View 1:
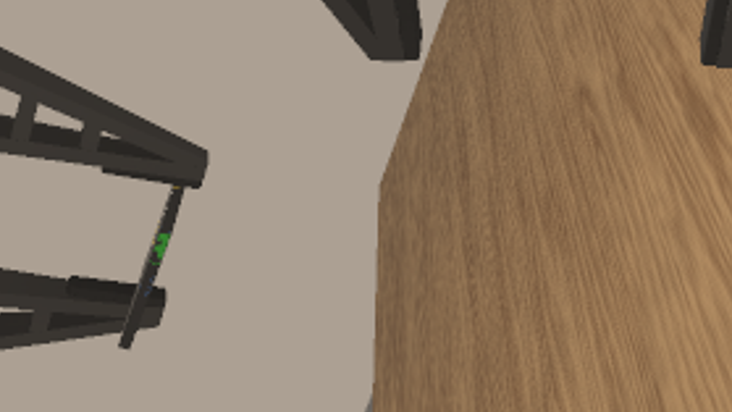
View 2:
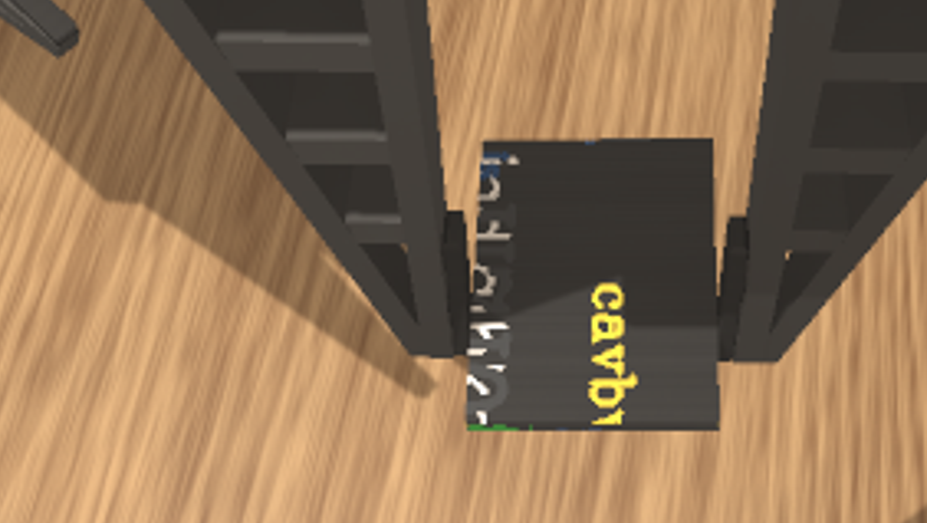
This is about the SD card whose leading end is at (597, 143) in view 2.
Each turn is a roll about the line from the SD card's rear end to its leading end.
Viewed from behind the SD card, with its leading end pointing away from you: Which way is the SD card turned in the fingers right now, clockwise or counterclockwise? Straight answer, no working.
counterclockwise
